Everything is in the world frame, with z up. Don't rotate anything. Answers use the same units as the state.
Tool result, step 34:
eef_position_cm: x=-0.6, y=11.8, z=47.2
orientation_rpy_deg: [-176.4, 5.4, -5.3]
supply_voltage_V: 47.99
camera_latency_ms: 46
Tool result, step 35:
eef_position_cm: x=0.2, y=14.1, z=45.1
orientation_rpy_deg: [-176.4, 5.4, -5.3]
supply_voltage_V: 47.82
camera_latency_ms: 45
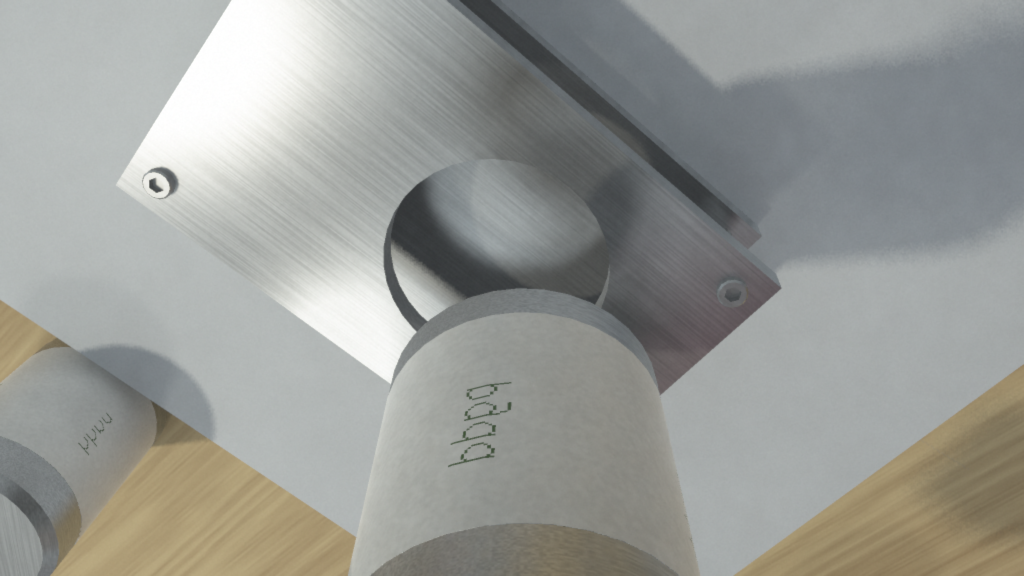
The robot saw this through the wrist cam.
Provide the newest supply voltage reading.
47.82 V
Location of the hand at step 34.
x=-0.6, y=11.8, z=47.2
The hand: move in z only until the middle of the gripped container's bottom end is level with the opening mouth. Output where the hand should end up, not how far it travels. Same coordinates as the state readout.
x=0.2, y=14.1, z=41.8
